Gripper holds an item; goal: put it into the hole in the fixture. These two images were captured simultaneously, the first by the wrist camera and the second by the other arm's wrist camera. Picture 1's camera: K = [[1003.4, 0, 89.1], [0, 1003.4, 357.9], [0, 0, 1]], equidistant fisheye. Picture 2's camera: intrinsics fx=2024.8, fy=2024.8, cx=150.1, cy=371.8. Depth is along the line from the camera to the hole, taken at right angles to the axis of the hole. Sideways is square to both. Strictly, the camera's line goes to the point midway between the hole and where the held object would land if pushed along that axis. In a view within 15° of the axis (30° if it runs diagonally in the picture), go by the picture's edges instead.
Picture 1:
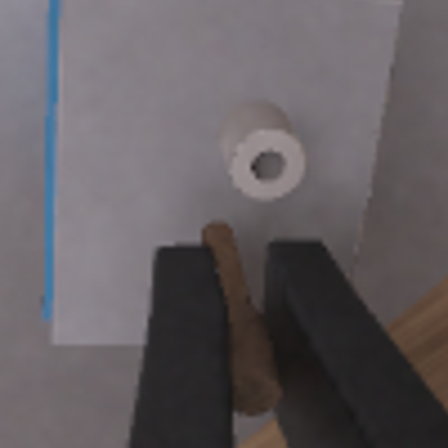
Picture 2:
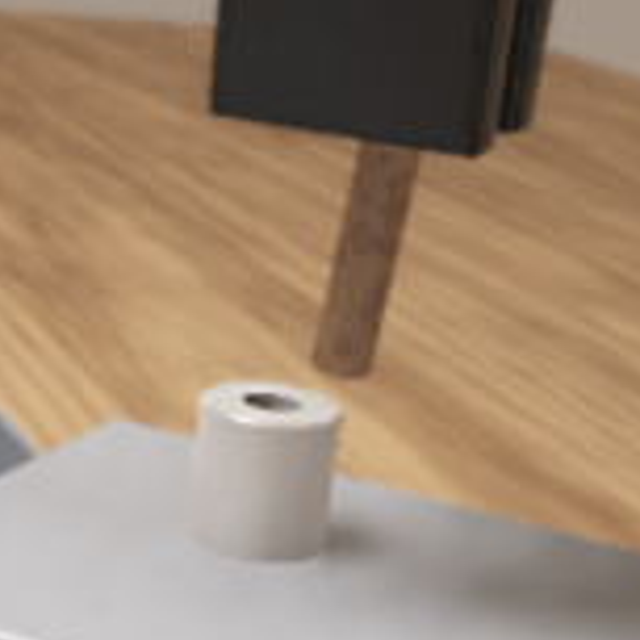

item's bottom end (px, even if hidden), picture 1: [216, 232]
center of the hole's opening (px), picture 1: [268, 166]
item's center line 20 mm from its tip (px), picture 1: [234, 304]
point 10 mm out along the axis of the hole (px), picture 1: [279, 192]
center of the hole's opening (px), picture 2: [272, 402]
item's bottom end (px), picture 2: [339, 372]
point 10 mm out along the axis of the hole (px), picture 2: [285, 302]
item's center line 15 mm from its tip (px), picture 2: [376, 212]
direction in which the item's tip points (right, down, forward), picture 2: [-0.19, 0.94, 0.30]
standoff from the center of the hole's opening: 7.1 mm
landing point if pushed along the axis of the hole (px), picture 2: [328, 447]
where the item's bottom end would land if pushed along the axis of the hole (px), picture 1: [210, 212]

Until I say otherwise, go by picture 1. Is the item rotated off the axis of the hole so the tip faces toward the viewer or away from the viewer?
toward

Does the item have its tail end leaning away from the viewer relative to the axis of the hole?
yes

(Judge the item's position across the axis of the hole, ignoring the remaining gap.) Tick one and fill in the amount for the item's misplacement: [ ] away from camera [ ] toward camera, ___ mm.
Away from camera, 4.9 mm

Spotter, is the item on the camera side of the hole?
No

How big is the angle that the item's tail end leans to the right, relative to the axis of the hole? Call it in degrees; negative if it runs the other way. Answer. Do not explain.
-1

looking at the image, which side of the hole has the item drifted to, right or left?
left
